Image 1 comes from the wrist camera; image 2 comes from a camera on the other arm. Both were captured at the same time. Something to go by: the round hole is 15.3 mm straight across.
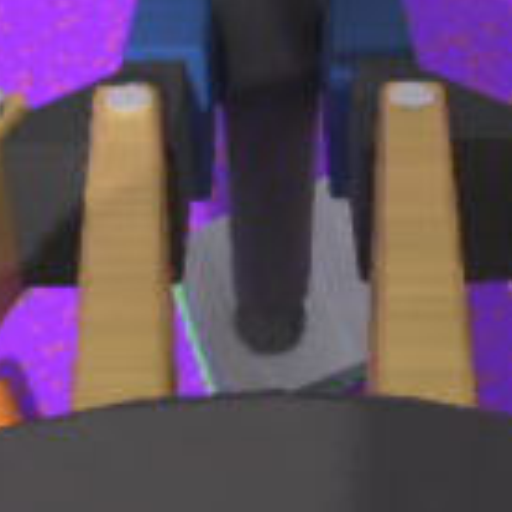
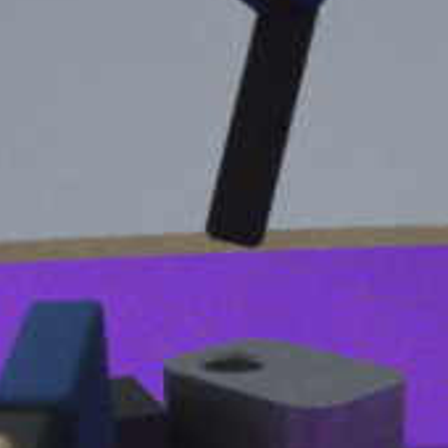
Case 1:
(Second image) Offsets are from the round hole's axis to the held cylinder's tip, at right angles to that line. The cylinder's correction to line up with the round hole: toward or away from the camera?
Toward
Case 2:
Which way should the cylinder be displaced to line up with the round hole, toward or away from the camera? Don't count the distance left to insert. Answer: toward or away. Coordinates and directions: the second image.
toward
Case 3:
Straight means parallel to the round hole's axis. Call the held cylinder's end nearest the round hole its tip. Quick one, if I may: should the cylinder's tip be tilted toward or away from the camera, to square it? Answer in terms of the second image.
Away
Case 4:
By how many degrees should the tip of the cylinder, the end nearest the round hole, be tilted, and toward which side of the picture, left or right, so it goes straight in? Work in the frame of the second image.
13° to the right
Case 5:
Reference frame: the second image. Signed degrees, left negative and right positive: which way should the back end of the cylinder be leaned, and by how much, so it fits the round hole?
-13°
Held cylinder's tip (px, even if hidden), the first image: (271, 287)
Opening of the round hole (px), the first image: (271, 316)
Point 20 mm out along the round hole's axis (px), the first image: (278, 300)
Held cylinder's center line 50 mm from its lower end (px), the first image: (269, 132)
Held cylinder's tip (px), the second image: (232, 243)
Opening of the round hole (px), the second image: (232, 362)
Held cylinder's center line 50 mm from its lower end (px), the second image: (279, 44)
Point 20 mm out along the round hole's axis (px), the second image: (232, 282)
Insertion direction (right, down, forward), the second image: [-0.01, 0.96, 0.28]
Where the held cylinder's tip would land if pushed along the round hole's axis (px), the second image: (232, 360)
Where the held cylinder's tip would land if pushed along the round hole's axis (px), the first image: (262, 312)
